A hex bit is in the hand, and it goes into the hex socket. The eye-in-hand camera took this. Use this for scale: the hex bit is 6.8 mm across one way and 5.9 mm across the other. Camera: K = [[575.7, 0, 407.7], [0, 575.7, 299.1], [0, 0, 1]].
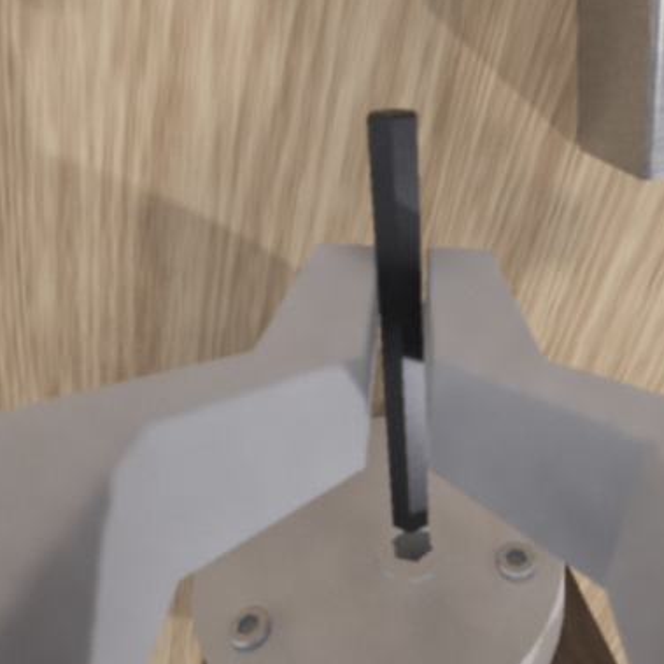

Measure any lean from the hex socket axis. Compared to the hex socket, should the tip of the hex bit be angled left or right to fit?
Right.

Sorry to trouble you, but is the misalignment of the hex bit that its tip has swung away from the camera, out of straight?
No

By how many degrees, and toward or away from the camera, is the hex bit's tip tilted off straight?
1.6 degrees, toward the camera.

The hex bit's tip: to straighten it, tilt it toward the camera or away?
Away, by 1.6°.

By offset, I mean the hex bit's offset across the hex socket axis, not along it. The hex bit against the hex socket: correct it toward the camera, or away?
away

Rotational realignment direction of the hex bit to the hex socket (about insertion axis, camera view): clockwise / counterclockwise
counterclockwise

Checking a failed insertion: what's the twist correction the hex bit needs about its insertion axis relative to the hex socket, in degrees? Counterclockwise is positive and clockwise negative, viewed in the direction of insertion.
10.3°

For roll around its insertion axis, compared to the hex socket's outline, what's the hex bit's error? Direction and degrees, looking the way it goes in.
Clockwise 10.3°
